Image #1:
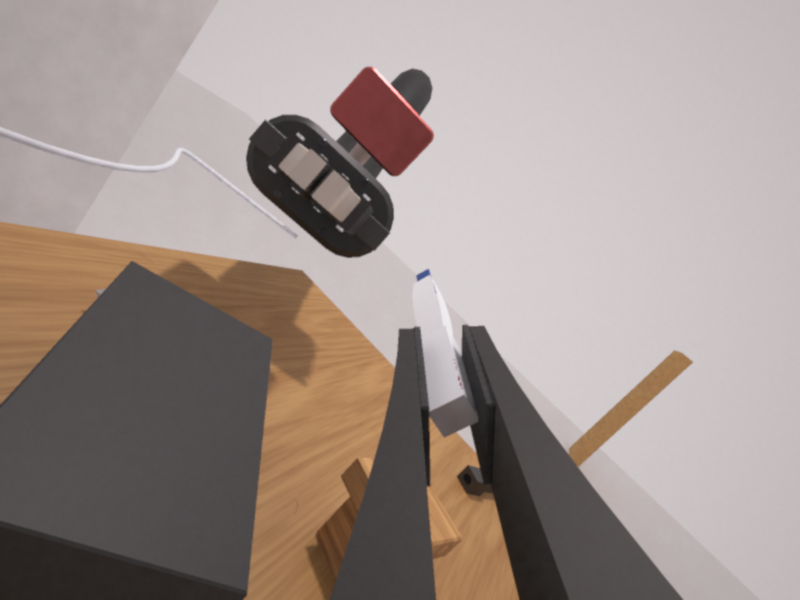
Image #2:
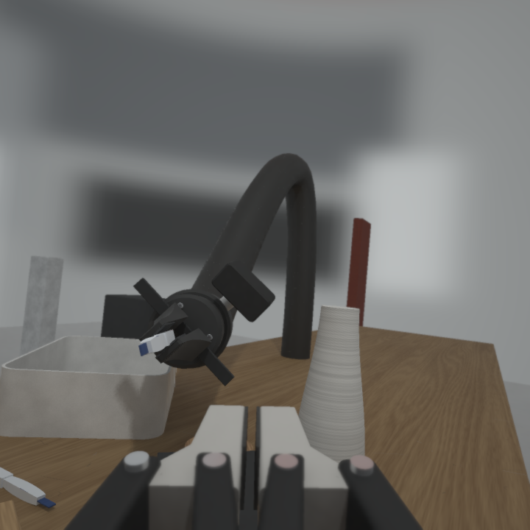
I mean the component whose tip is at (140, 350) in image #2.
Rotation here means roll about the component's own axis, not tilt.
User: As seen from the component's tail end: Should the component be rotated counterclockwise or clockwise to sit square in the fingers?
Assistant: Clockwise
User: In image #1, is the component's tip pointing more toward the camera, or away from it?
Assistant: Away
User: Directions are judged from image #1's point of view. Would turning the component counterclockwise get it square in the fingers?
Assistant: No
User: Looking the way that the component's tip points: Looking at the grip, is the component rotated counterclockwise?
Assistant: Yes
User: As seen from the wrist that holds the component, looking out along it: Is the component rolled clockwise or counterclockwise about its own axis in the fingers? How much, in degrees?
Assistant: Counterclockwise, 28 deg
